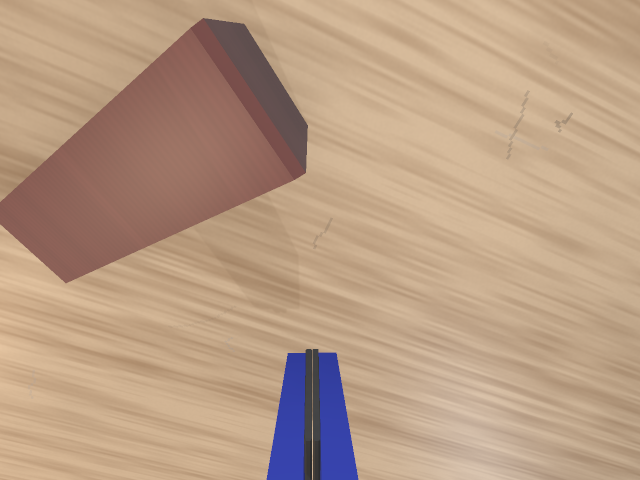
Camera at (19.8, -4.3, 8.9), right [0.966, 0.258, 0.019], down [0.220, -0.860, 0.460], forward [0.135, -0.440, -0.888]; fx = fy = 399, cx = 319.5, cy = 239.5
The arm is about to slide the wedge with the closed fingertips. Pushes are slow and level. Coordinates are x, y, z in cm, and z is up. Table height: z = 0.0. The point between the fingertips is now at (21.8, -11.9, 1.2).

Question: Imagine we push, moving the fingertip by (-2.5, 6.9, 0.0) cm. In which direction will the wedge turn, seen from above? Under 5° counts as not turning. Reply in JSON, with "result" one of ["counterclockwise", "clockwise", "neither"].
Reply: {"result": "counterclockwise"}
